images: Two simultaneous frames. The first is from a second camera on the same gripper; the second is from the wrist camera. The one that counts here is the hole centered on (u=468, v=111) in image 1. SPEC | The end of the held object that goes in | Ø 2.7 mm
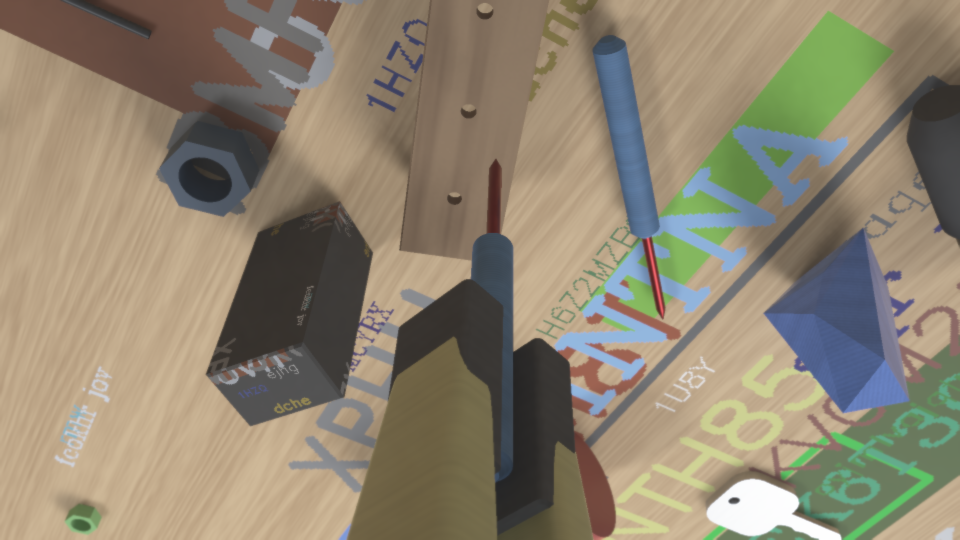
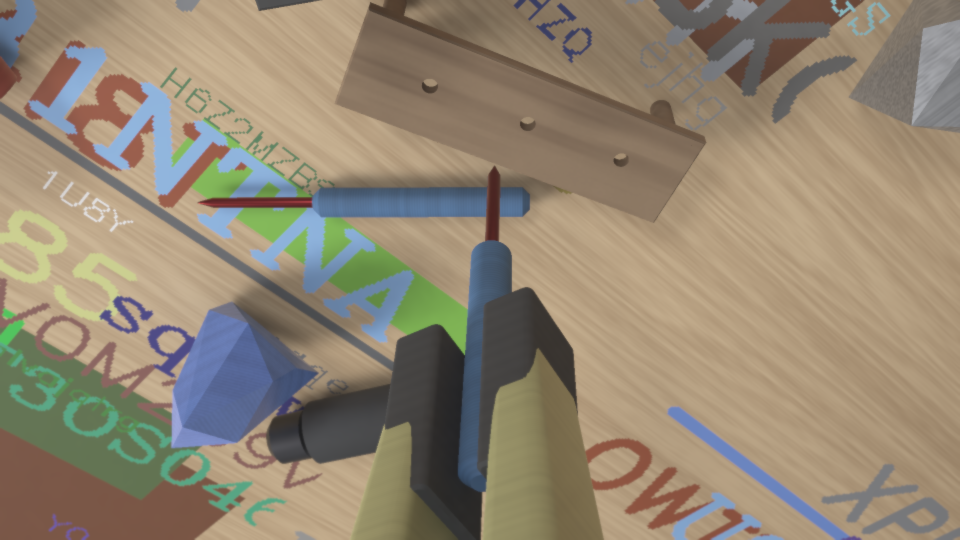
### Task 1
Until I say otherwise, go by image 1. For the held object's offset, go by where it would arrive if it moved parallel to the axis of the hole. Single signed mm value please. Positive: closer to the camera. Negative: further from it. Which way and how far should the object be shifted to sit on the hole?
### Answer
5.4
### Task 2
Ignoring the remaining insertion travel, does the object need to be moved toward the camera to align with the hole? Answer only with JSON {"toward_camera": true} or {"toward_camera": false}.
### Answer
{"toward_camera": true}
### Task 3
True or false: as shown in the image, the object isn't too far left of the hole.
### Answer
True
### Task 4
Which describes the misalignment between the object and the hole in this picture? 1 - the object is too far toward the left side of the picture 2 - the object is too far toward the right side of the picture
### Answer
2
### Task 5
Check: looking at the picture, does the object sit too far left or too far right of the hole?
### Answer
Too far right
